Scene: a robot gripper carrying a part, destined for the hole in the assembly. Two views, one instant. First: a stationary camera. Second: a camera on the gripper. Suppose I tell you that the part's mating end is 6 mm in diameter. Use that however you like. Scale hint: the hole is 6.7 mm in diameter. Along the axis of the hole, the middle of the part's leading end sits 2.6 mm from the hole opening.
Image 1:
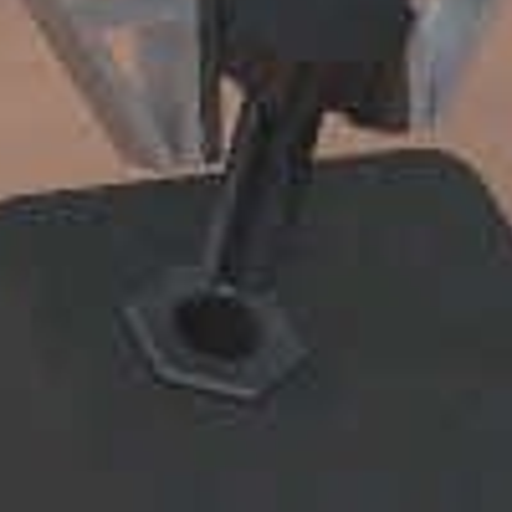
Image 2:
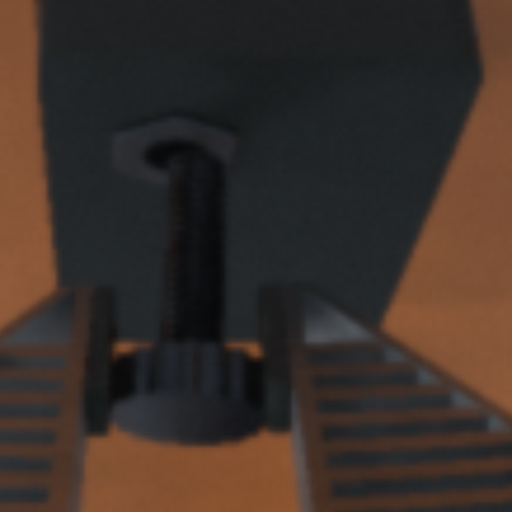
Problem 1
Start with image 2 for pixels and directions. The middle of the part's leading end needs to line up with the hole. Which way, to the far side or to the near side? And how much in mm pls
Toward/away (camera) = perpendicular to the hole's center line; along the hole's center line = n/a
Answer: 2.7 mm to the far side

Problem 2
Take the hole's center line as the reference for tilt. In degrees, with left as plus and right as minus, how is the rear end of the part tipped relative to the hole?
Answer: +3.1°

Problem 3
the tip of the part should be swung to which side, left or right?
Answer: left

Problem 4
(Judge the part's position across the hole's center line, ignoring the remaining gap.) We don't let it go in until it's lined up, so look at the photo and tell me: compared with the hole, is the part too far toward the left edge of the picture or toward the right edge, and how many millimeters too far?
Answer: Toward the right edge, 2.2 mm

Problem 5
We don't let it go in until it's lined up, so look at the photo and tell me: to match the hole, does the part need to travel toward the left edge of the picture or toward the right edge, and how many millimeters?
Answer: Toward the left edge, 2.2 mm

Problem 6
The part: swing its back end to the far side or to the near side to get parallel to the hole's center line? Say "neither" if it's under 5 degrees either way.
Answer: neither

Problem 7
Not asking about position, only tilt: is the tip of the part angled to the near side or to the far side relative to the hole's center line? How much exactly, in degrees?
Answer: 1.2 degrees to the far side

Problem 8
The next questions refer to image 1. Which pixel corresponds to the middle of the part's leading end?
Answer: x=237, y=270

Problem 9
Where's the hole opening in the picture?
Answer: x=218, y=326

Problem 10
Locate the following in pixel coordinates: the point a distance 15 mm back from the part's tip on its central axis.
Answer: x=280, y=118

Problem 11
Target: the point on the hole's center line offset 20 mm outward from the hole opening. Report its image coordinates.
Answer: x=292, y=124

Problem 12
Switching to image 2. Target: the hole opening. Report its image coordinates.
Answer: x=176, y=156

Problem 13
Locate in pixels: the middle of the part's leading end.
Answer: x=198, y=165

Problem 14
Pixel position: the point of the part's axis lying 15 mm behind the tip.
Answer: x=193, y=304

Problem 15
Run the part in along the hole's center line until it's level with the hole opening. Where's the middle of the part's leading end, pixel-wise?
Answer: x=198, y=142

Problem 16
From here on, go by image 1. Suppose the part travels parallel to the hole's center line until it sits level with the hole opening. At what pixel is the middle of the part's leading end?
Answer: x=228, y=296
